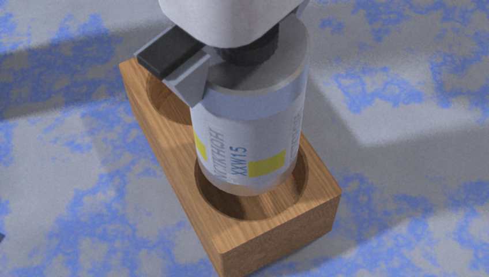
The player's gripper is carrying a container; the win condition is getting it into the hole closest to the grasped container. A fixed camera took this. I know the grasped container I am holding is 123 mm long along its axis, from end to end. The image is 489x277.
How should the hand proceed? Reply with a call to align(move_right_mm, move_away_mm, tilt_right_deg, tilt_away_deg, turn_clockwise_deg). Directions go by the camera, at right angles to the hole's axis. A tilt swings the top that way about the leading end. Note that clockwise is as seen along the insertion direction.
align(2.7, -1.3, 0, 0, 0)
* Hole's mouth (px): [251, 169]
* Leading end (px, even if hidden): [247, 152]
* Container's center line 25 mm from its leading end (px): [247, 132]
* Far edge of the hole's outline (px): [251, 123]
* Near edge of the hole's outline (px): [251, 219]
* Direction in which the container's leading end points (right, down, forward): [0.01, 0.53, 0.85]
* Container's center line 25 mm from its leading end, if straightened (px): [247, 132]
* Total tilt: 0 deg
